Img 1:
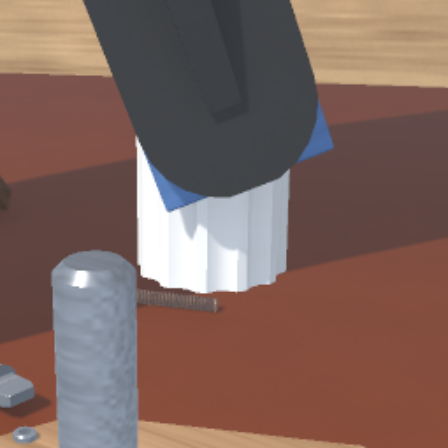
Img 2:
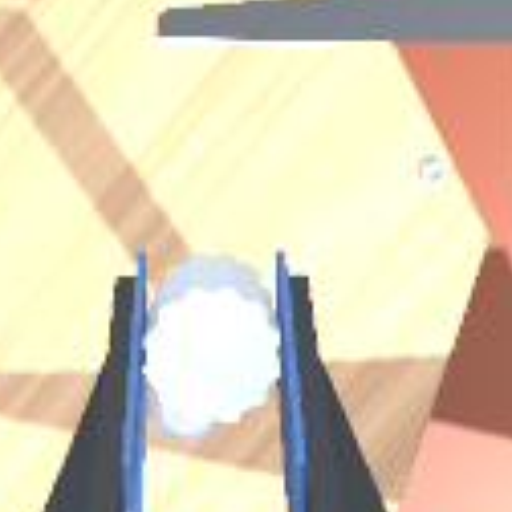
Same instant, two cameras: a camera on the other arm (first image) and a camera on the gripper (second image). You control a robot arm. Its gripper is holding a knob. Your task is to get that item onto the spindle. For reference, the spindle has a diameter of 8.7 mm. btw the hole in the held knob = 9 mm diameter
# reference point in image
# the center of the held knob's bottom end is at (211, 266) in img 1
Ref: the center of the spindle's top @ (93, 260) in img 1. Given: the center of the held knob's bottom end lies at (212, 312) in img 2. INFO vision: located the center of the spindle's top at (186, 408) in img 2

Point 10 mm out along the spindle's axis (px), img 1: (91, 167)
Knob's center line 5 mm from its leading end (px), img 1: (211, 218)
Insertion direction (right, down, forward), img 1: [0.03, 0.93, 0.36]
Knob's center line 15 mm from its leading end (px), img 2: (212, 341)
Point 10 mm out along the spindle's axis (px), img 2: (185, 433)
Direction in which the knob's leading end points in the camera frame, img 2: [-0.02, -0.07, 1.00]
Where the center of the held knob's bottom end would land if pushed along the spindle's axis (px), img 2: (212, 311)
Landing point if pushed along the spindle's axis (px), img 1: (211, 267)

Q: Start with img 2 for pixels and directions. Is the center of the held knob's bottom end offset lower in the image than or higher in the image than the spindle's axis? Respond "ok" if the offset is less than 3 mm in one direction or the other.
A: Higher

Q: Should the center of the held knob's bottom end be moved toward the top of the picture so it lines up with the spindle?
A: No

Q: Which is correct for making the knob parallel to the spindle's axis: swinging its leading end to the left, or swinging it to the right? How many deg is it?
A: 0°

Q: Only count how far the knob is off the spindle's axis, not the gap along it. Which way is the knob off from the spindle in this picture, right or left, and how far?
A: Right, 3.1 mm

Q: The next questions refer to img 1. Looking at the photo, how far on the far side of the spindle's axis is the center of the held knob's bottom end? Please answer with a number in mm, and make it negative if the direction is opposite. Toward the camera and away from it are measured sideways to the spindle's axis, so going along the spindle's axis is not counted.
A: -2.2
